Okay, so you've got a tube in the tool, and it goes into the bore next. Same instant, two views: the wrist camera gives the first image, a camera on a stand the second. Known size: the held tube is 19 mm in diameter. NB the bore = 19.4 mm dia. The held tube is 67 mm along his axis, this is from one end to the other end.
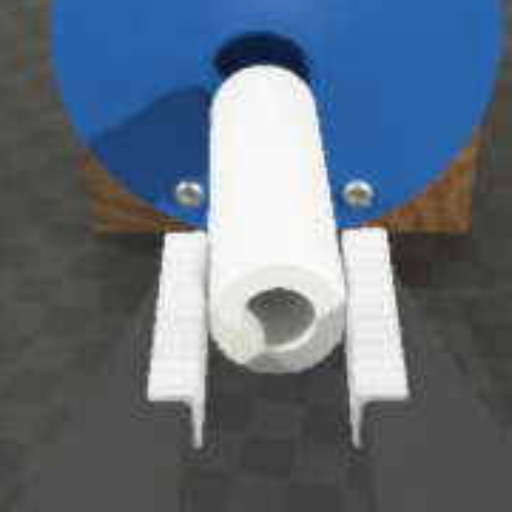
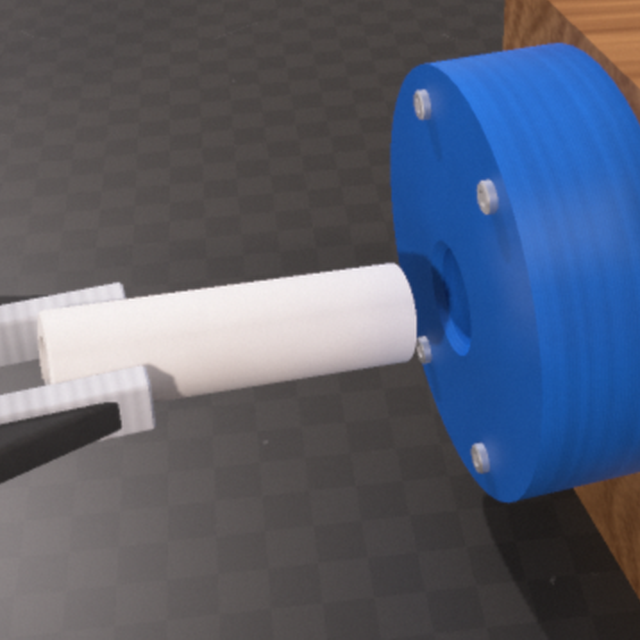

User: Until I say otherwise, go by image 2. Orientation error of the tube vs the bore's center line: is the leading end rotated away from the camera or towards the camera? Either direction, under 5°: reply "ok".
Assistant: Away

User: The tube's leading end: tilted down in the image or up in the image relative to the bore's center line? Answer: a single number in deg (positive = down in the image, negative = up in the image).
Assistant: 3

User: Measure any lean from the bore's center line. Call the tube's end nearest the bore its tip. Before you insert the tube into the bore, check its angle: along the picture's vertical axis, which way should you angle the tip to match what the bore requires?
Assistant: Up

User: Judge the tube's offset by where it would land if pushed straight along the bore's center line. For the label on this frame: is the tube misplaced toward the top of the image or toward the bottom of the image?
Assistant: Bottom

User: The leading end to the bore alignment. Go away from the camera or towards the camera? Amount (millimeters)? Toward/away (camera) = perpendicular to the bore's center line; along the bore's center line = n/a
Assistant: 1.1 mm away

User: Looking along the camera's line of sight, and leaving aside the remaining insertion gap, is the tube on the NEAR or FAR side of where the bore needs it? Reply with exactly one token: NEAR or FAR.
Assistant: NEAR
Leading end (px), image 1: [263, 116]
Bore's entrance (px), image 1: [258, 86]
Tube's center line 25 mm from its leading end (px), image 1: [267, 178]
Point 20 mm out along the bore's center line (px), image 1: [254, 142]
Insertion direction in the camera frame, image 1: [0.08, -0.67, 0.74]
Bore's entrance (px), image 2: [450, 298]
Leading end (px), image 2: [397, 312]
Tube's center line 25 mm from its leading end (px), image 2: [272, 331]
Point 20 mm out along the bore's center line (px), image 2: [351, 317]
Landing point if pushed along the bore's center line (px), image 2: [453, 301]
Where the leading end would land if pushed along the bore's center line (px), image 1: [265, 85]
